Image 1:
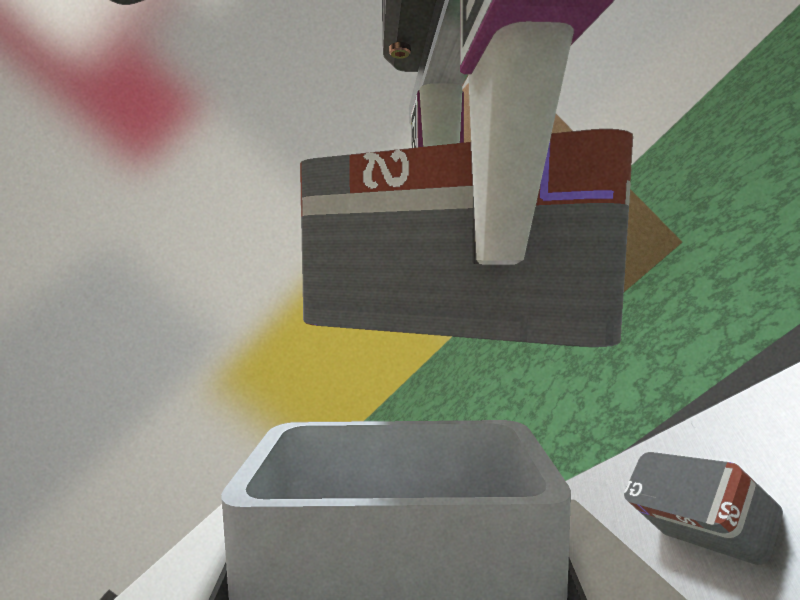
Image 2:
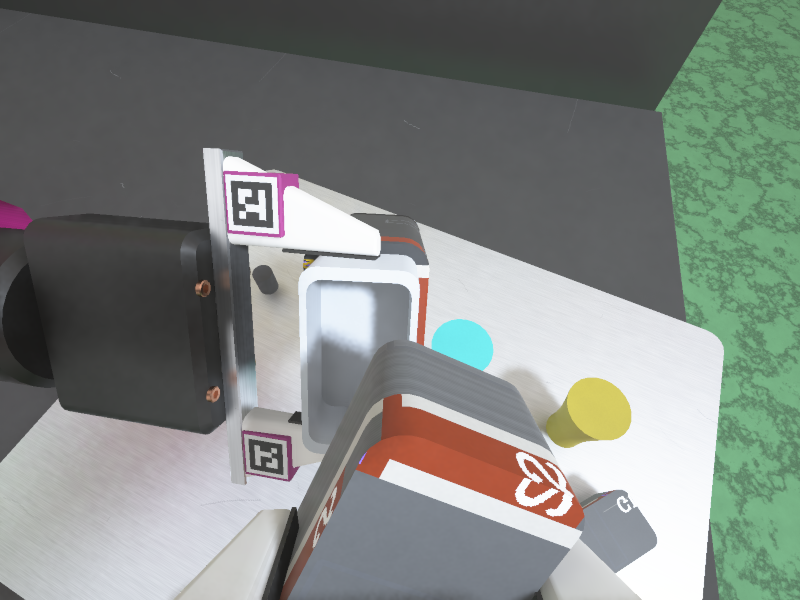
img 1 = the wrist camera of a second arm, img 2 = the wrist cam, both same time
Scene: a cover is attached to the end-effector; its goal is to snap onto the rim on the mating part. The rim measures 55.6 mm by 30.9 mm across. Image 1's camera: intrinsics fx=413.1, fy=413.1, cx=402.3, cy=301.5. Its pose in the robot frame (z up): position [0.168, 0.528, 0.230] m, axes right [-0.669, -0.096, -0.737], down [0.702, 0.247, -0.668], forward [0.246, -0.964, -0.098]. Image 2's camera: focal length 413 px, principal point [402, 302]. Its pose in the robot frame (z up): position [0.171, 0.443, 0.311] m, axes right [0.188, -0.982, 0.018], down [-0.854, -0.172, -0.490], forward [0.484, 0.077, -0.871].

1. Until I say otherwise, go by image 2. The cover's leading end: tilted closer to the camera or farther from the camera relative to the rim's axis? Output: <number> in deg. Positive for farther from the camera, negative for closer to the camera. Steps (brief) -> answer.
Leading end at [401, 467]
20 mm back along its center line: [402, 544]
If it were straight, that would be at [401, 542]
The difference has a component of 1.6 px farther from the camera
At about 4.31 px/mm, that's 1.6 / 4.31 = 0.4 mm
Its back end leans asin(0.4 / 20) = 1° that way, so its leading end points closer to the camera
Answer: -1

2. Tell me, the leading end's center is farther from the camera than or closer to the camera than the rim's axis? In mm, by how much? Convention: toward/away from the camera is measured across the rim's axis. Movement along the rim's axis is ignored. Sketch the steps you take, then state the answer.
Image 2: leading end at [401, 467], rim at [357, 368]
Image 1: leading end at [457, 321], rim at [397, 454]
Let g be the gap along the axis, d the offset away from image 2's camera, and s the offset to the right in image 2
s ≈ 13.3 mm
In image 2 it looks 19.6 mm out along the axis: 0.46 g + 0.88 d - 0.11 s = 19.6
In image 1 it looks 26.1 mm out along the axis: 0.89 g - 0.04 d + 0.46 s = 26.1
Solving: g = 23.0 mm, d = 11.9 mm
Answer: 11.9 mm farther

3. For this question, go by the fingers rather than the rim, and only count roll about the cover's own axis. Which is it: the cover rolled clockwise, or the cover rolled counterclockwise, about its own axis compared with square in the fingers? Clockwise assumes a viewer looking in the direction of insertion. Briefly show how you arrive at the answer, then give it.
Across its leading end, its midline runs from [331, 441] to [467, 492]
Square in the fingers, that would run from [325, 470] to [476, 465]
So it's rolled about 27° clockwise
Answer: clockwise

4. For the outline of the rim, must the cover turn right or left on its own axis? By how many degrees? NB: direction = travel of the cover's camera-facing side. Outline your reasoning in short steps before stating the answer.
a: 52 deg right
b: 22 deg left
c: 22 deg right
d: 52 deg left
Across its leading end, its midline runs from [331, 441] to [467, 492]
Matched to the rim, that would run from [325, 465] to [476, 470]
So it's rolled about 22° right
Answer: b

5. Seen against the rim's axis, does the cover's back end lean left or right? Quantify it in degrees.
1 deg right

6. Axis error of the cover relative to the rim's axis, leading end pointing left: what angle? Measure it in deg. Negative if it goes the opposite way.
1
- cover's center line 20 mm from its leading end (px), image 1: [459, 224]
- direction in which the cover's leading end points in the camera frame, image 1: [0.00, 0.99, 0.11]
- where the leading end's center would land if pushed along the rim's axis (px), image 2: [401, 412]
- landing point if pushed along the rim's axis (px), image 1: [457, 425]
